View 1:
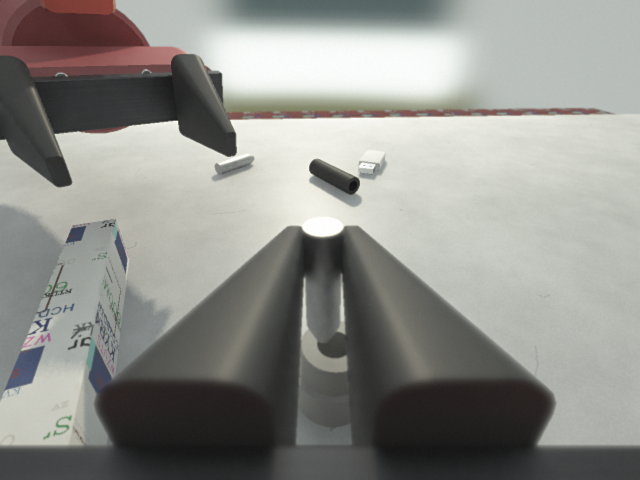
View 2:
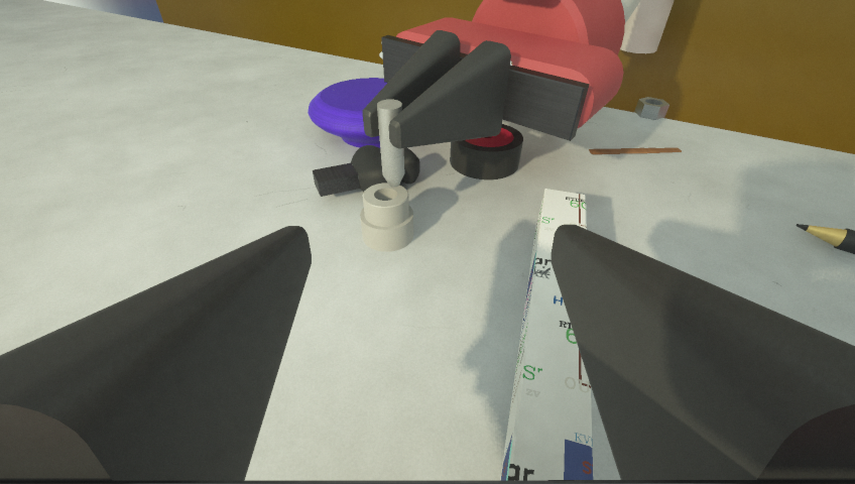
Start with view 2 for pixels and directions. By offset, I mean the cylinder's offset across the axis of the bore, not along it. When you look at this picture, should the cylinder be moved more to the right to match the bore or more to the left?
left
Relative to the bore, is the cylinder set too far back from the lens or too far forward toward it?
Too far forward toward the lens, 0.8 mm.
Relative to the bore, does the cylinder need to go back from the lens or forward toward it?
Back from the lens, 0.8 mm.
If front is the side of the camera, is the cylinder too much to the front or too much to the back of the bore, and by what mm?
Too much to the front, 0.8 mm.
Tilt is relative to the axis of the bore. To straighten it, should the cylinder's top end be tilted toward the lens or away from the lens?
Away from the lens, 3 degrees.
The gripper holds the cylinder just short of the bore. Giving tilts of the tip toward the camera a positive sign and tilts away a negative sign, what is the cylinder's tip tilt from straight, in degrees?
-3°
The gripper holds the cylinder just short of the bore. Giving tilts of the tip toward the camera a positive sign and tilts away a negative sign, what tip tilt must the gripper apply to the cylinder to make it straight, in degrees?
+3°
